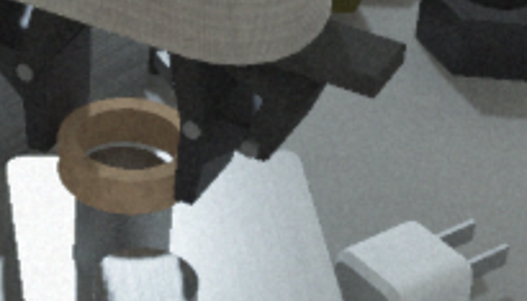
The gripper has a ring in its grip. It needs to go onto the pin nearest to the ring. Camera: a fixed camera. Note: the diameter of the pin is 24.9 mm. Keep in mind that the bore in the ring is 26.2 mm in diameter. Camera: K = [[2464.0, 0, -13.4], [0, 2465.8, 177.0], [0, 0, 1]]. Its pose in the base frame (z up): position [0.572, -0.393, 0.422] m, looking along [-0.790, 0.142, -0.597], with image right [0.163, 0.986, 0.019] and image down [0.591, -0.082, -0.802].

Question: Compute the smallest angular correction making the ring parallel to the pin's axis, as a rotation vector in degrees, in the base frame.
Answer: [0, 0, 0]

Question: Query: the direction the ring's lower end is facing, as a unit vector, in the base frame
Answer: [0.00, 0.00, -1.00]

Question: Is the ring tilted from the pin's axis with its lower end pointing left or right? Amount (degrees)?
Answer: 0°

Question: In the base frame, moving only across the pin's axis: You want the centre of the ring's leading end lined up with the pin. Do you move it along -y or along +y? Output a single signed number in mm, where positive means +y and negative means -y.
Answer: -0.3

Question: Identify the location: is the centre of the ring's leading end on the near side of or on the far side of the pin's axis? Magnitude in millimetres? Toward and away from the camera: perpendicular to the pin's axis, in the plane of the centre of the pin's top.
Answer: 0.1 mm to the near side

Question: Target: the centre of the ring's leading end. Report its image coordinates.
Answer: (127, 172)

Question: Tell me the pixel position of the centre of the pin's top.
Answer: (125, 175)

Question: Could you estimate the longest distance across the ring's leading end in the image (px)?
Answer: 141

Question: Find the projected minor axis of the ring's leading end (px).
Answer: 83

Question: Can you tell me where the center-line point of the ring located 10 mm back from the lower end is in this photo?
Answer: (129, 139)

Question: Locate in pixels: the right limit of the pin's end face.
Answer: (175, 178)

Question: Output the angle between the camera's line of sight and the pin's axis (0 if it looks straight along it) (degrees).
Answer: 54

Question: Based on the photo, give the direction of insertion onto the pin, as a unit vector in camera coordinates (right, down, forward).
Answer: [-0.02, 0.80, 0.60]

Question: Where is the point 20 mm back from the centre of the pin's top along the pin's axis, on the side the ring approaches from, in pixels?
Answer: (130, 110)

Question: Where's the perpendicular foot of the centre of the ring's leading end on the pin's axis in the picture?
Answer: (126, 171)

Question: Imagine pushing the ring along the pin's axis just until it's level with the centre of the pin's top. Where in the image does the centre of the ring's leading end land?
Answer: (127, 175)

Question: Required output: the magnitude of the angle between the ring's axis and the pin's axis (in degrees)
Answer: 0
